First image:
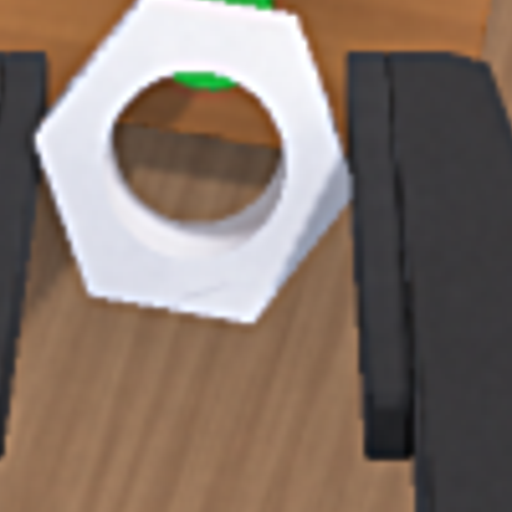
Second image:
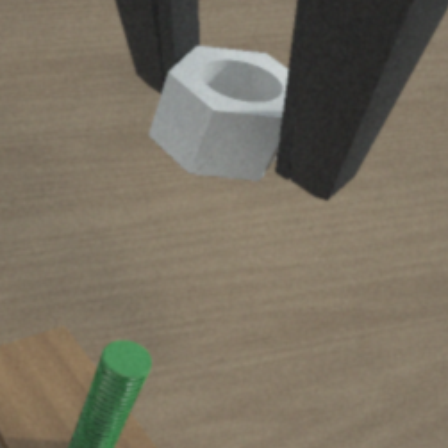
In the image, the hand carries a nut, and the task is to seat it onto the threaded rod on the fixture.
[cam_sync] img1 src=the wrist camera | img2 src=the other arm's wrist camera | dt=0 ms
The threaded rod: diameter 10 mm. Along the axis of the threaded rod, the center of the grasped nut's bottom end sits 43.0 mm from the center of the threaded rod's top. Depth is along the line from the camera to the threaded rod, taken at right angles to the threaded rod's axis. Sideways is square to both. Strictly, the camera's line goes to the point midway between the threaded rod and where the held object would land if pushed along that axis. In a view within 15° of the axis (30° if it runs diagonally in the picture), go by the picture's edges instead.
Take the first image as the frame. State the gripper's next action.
It's lined up and straight, so push it straight on.
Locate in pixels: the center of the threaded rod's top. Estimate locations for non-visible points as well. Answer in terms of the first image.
[212, 30]
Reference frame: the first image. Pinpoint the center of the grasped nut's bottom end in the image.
[198, 135]
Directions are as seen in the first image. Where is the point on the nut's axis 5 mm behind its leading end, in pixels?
[196, 151]
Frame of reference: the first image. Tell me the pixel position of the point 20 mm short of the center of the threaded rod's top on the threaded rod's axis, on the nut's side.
[207, 72]
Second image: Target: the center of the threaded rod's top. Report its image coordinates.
[127, 357]
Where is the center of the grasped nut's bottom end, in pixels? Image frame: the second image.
[214, 144]
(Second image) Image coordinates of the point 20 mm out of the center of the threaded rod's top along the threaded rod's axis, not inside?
[160, 276]
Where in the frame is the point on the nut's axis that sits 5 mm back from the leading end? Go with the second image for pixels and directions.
[230, 108]
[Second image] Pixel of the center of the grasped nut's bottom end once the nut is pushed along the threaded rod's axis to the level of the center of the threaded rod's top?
[127, 357]
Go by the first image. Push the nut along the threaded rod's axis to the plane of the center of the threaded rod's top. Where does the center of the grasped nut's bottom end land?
[212, 29]
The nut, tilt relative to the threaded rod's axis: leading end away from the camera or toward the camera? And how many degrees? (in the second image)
Toward, 0.1 degrees
